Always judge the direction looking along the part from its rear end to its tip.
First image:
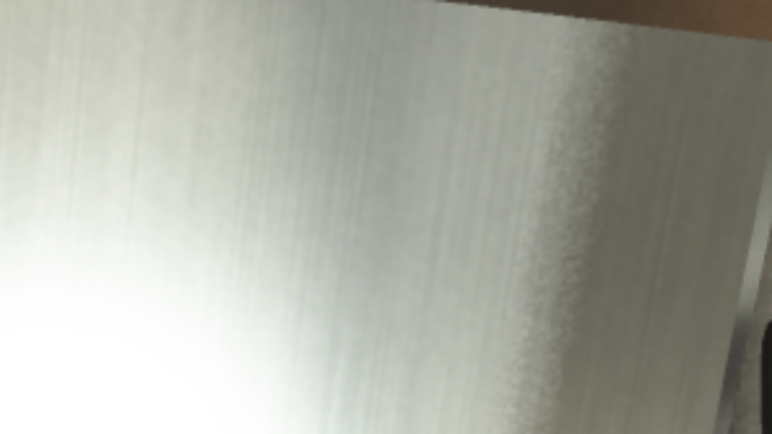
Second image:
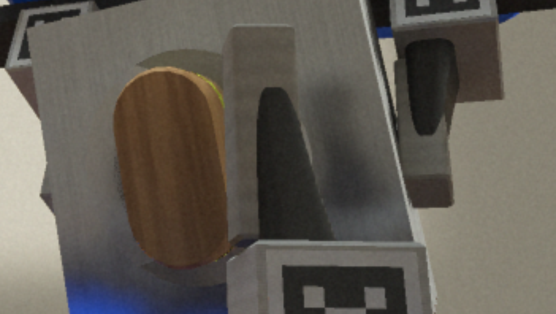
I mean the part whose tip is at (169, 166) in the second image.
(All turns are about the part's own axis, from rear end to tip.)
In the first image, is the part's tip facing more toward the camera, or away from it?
Away
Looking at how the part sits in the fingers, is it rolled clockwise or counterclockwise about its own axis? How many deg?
Clockwise, 6°
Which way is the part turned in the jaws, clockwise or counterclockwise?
Clockwise
